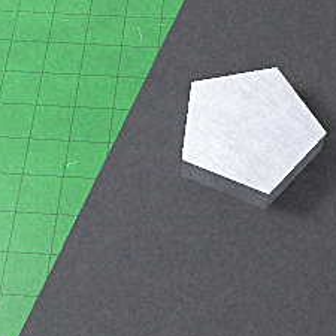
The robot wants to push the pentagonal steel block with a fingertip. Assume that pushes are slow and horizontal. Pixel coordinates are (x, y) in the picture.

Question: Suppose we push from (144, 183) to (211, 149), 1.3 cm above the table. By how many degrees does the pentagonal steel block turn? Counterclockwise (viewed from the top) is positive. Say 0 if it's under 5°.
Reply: 0
